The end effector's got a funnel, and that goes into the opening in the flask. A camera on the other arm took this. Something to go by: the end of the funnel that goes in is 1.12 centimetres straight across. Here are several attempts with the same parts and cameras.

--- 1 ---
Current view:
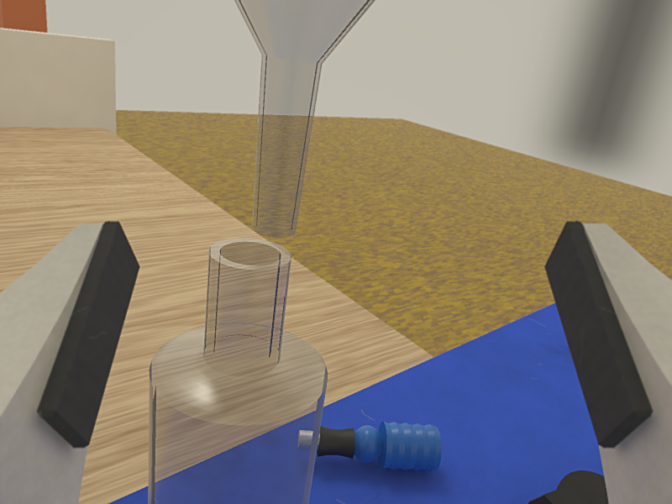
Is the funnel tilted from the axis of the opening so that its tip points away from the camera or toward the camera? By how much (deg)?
0°
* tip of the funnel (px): (273,229)

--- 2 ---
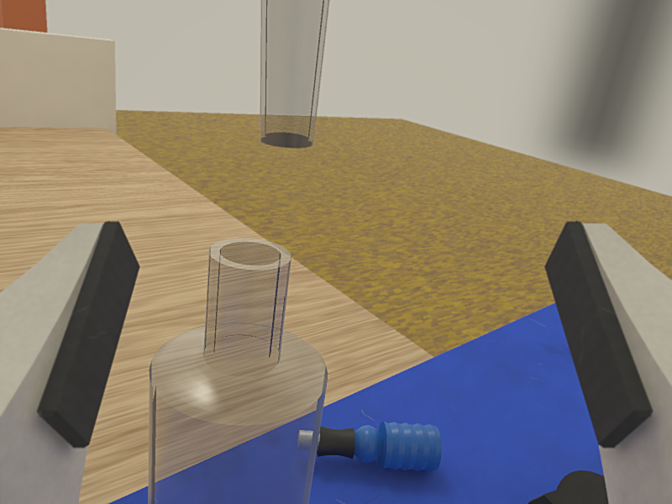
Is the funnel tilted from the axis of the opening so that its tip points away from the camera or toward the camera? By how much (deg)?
away, 1°
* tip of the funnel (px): (286,141)

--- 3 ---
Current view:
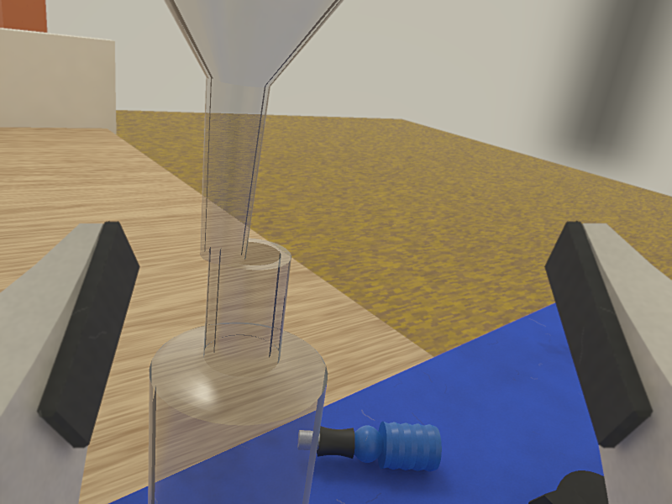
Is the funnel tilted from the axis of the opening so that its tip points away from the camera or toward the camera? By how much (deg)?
away, 1°
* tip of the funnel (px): (223,255)

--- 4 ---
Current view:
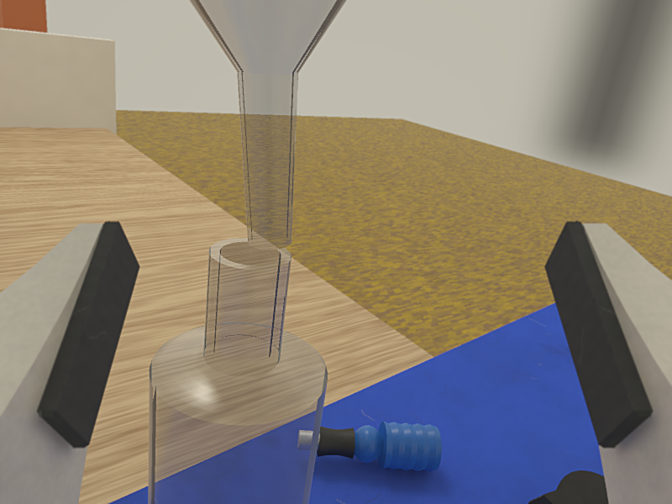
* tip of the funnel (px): (269,241)

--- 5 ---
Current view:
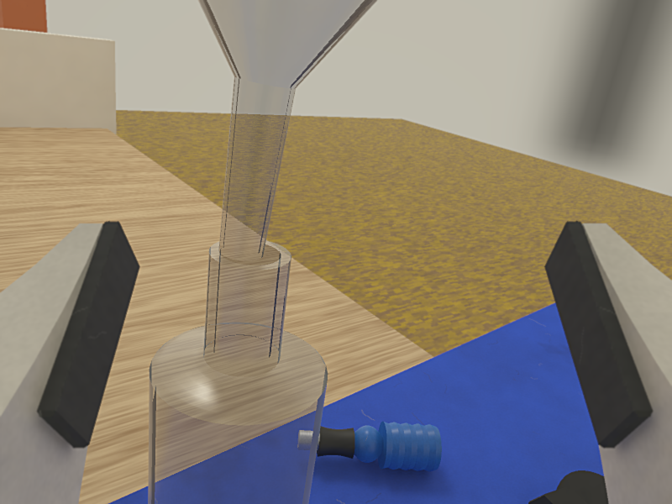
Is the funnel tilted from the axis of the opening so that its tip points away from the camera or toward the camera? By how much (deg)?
toward, 1°
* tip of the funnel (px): (241,252)

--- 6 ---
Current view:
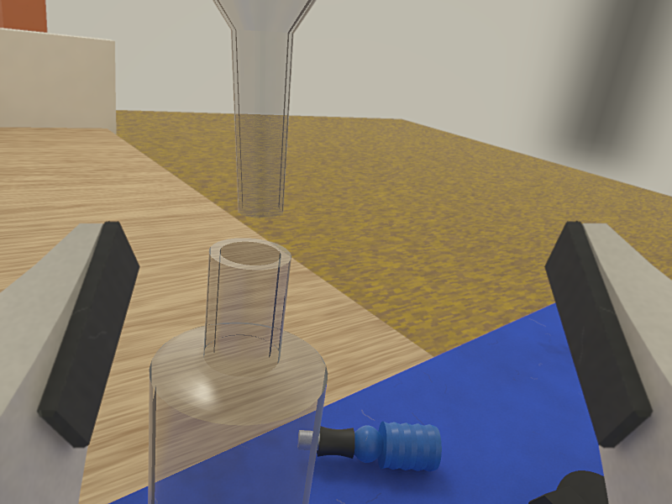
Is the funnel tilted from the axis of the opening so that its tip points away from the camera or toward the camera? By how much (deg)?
toward, 2°
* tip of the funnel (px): (260,211)

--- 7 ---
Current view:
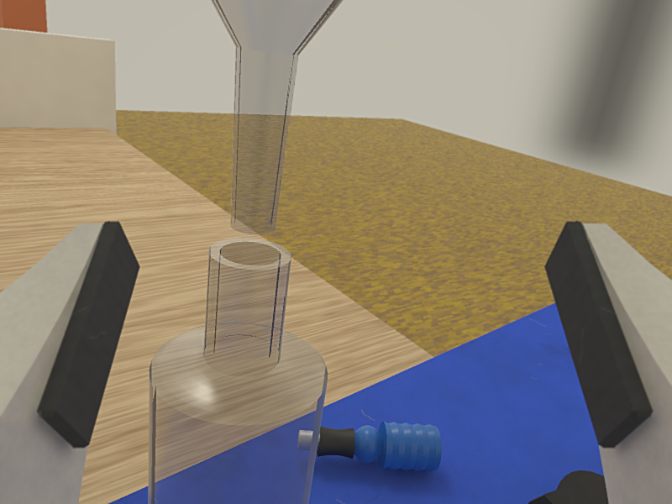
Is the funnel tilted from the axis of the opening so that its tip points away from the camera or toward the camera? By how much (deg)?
0°
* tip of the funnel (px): (252,226)

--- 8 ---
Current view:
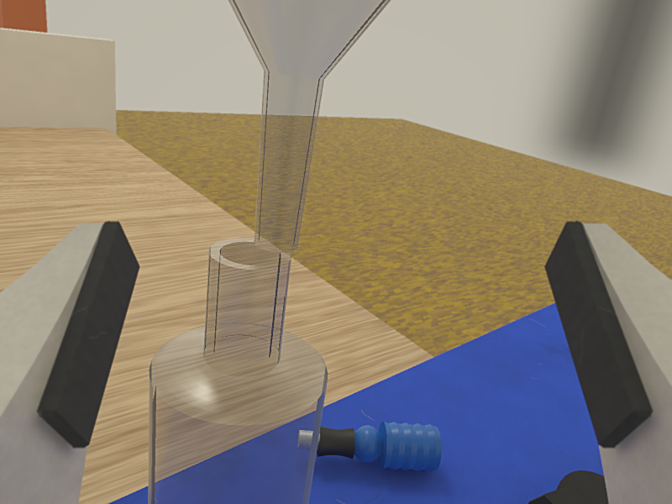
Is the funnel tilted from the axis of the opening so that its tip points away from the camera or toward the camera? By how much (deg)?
toward, 2°
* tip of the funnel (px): (276,244)
